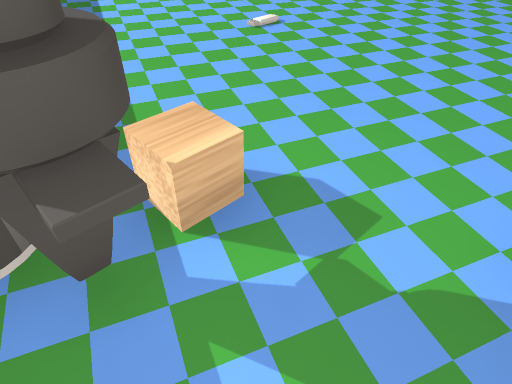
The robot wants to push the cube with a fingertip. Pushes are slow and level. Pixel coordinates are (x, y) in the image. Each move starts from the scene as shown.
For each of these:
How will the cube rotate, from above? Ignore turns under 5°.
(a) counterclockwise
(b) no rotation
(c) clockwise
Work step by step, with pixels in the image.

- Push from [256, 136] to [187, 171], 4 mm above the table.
Center of mass: [187, 163]
Looking along the push, its line passes 15 mm right of the center of mass.
Pushing on the right turns it counterclockwise.
Answer: a

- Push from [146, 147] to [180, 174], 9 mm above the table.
Center of mass: [187, 163]
The line of the push goes through the center of mass.
That leaves almost no lever to turn it.
Answer: b

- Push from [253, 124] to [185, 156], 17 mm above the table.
Center of mass: [187, 163]
Looking along the push, its line passes 14 mm right of the center of mass.
Pushing on the right turns it counterclockwise.
Answer: a

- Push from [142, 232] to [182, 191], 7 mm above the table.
Center of mass: [187, 163]
Looking along the push, its line passes 1 mm left of the center of mass.
That leaves almost no lever to turn it.
Answer: b

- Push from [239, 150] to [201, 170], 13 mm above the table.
Center of mass: [187, 163]
The line of the push goes through the center of mass.
That leaves almost no lever to turn it.
Answer: b

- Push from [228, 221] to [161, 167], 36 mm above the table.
Center of mass: [187, 163]
Looking along the push, its line passes 21 mm left of the center of mass.
Pushing on the left turns it clockwise.
Answer: c

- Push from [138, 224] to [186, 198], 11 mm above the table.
Center of mass: [187, 163]
Looking along the push, its line passes 12 mm right of the center of mass.
Pushing on the right turns it counterclockwise.
Answer: a

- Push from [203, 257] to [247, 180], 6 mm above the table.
Center of mass: [187, 163]
Looking along the push, its line passes 30 mm right of the center of mass.
Pushing on the right turns it counterclockwise.
Answer: a
